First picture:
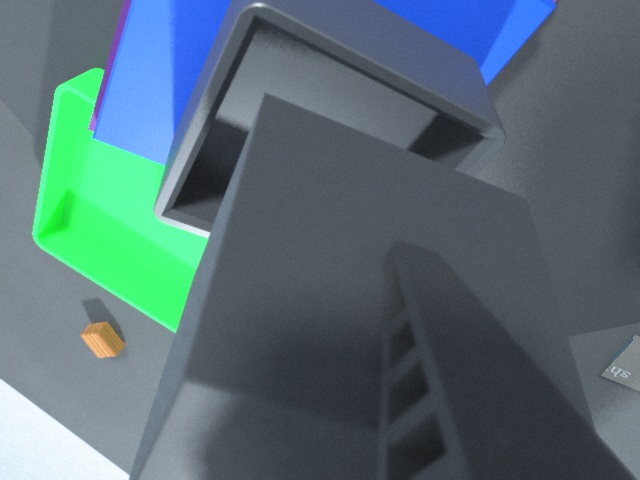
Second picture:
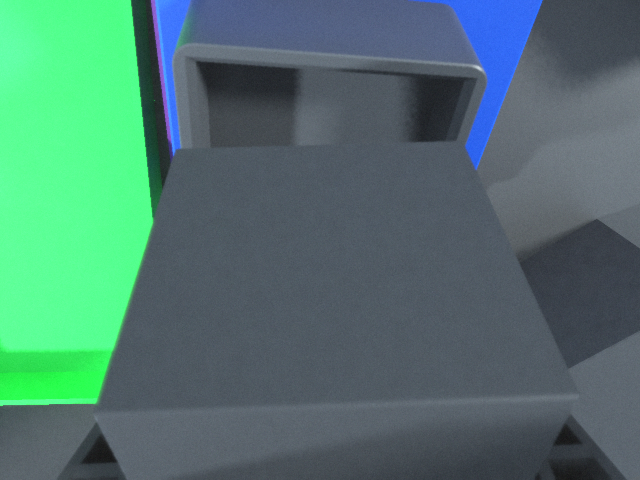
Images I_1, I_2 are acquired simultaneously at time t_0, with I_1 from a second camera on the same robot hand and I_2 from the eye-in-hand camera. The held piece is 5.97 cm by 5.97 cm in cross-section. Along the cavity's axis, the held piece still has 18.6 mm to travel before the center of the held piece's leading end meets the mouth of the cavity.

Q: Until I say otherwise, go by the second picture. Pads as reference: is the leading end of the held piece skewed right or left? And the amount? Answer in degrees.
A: 0°
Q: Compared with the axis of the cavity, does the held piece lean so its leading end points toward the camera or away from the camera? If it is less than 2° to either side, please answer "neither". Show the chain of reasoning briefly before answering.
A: If it were straight, the held piece would be seen about 47° from end-on
It's seen about 42° from end-on
Its tail end leans 47 - 42 = 5° toward the camera, so its leading end points away from the camera
Final answer: away
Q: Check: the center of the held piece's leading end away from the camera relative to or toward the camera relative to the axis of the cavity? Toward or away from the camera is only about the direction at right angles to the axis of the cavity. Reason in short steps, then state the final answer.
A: The second picture: leading end at (320, 250), cavity at (320, 181)
The first picture: leading end at (342, 240), cavity at (318, 180)
Let g be the gap along the axis, d the offset away from the second picture's camera, and s the offset to the right in the second picture
s ≈ -0.8 mm
In the second picture it looks 16.8 mm out along the axis: 0.64 g + 0.77 d = 16.8
In the first picture it looks 5.6 mm across the axis (right is positive): 0.93 d + 0.36 s = 5.6
Solving: g = 18.6 mm, d = 6.3 mm
Final answer: away
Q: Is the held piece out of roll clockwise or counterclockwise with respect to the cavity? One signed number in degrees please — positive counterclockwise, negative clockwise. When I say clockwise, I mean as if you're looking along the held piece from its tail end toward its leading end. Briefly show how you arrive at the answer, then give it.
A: Across its leading end, its midline runs from (198, 254) to (442, 246)
Matched to the cavity, that would run from (197, 244) to (439, 255)
So it's rolled about 6° counterclockwise
Final answer: 6
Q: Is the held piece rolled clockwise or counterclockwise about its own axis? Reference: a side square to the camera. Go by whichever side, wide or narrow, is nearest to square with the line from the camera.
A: clockwise
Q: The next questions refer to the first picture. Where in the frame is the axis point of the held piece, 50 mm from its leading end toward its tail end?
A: (329, 442)
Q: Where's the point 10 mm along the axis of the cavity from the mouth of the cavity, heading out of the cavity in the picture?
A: (319, 206)
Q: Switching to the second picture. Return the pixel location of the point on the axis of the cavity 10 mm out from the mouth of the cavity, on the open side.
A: (321, 207)
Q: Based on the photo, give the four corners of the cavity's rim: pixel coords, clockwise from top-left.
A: (194, 65), (466, 85), (408, 262), (208, 254)
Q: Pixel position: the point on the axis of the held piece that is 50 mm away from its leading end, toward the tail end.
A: (332, 441)
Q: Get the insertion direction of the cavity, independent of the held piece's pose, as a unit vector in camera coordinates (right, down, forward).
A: [-0.04, -0.72, 0.69]
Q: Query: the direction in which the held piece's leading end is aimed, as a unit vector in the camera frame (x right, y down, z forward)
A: [-0.04, -0.65, 0.76]
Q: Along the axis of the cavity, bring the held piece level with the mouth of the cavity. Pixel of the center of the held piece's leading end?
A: (318, 199)
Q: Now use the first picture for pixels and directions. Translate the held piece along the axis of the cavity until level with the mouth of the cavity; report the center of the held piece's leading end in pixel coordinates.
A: (340, 188)
